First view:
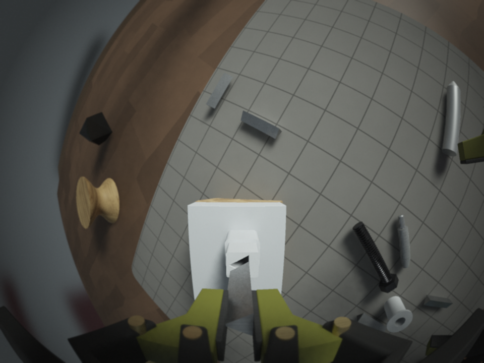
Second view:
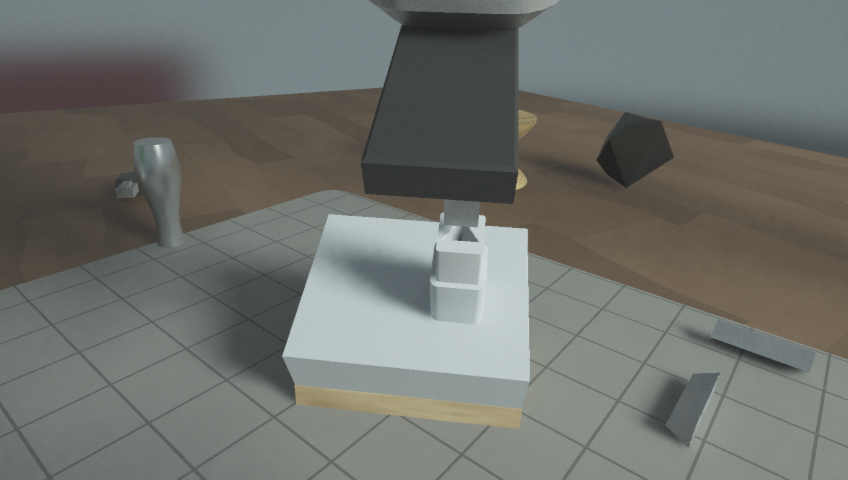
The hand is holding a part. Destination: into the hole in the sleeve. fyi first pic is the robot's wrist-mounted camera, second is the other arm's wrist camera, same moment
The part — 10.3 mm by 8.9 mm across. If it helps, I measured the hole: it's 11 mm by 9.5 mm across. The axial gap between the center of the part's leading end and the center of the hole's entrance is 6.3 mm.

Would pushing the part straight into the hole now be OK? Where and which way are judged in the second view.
Yes. It's lined up and straight, so slide it straight in.
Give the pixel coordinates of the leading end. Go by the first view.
(242, 271)
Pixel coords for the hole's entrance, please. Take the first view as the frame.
(242, 265)
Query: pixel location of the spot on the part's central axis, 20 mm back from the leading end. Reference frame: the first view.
(242, 294)
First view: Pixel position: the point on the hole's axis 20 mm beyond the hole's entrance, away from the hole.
(242, 285)
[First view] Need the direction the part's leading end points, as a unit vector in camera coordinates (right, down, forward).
[0.00, 0.00, 1.00]
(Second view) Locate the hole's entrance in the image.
(461, 232)
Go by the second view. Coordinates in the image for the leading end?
(461, 219)
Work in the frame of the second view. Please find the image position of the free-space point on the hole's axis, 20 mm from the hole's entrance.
(463, 186)
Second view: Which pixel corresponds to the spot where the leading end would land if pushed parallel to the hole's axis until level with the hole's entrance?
(460, 232)
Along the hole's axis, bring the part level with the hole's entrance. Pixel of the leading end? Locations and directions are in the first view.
(242, 265)
